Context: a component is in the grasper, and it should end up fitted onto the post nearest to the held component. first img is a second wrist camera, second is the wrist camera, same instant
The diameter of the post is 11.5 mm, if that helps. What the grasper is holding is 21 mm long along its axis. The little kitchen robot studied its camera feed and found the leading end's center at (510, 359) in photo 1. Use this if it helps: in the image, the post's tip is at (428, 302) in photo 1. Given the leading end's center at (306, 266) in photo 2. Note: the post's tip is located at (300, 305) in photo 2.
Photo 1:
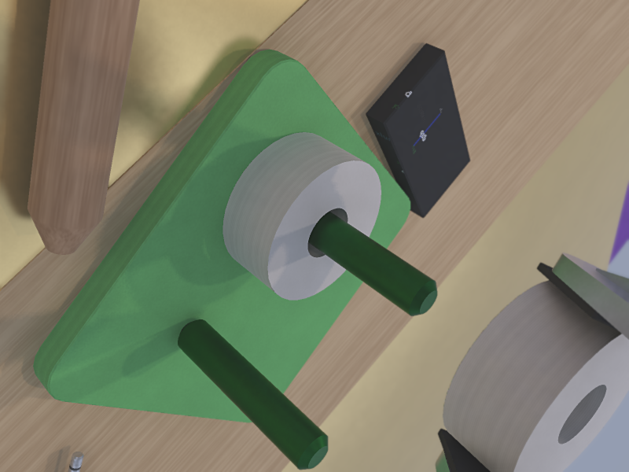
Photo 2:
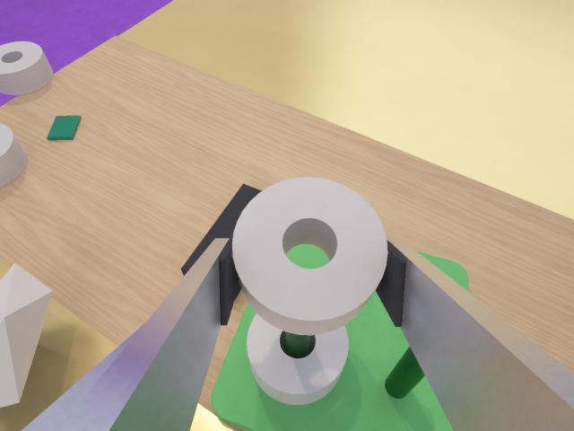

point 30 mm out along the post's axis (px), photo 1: (527, 370)
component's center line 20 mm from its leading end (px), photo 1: (580, 412)
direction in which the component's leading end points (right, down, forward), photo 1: [-0.59, -0.47, 0.66]
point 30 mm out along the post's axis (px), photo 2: (303, 267)
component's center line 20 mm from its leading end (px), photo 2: (309, 243)
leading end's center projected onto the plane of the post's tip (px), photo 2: (303, 296)
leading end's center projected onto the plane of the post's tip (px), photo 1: (432, 306)
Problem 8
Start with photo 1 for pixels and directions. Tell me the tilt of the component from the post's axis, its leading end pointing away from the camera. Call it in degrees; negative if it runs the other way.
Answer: +9
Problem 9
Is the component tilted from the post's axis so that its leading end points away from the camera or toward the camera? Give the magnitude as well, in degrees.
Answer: away, 9°
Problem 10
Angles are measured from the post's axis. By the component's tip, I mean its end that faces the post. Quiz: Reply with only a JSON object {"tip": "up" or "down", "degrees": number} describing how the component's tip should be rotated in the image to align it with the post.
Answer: {"tip": "down", "degrees": 3}
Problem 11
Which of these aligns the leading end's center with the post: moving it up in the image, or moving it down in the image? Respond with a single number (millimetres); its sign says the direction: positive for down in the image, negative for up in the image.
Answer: -0.2
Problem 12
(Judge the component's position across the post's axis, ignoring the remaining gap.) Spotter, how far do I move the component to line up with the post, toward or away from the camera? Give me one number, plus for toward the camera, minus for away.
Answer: +4.0 mm
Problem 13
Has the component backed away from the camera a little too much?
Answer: Yes
